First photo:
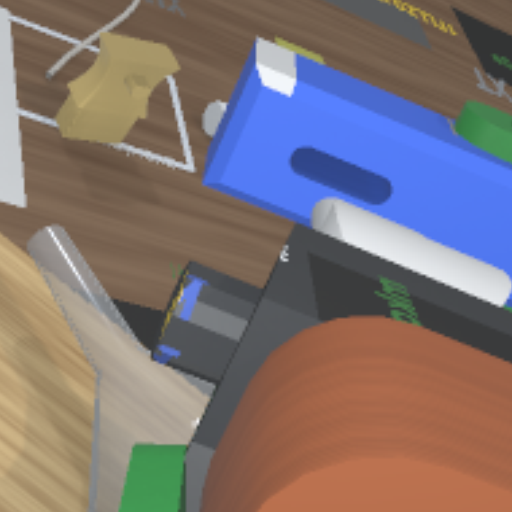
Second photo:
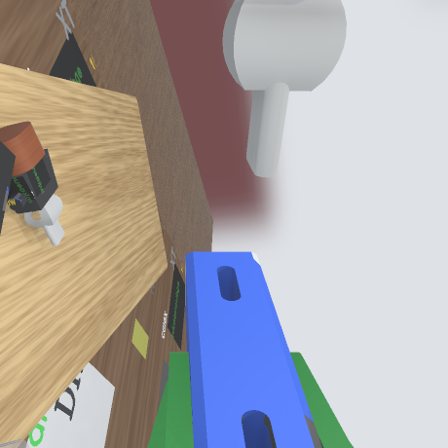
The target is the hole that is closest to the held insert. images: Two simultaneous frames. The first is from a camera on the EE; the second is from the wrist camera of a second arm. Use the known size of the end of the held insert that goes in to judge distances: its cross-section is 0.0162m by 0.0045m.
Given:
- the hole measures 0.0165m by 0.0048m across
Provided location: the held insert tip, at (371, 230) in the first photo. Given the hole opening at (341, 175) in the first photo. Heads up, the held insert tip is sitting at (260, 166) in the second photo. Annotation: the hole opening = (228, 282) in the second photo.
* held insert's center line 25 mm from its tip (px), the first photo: (387, 321)
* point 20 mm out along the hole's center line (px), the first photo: (349, 230)
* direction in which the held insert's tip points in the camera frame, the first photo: [0.02, -0.39, 0.92]
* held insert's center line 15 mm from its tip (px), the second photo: (270, 88)
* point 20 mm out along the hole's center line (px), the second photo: (234, 207)
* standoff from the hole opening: 29.4 mm
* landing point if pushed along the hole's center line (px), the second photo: (246, 282)
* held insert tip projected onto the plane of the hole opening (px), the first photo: (356, 149)
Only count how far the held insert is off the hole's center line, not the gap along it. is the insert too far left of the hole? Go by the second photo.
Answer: no
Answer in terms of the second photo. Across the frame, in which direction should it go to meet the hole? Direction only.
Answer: left
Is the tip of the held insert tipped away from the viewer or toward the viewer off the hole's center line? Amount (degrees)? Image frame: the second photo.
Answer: 1° toward
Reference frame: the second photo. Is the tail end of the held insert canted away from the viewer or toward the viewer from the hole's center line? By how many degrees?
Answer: 1° away
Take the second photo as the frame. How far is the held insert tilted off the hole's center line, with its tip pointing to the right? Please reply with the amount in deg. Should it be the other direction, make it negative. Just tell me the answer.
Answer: -1
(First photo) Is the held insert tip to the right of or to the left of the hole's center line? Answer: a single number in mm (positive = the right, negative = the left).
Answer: 2.9
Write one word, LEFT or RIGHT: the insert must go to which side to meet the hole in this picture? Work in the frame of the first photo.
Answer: LEFT
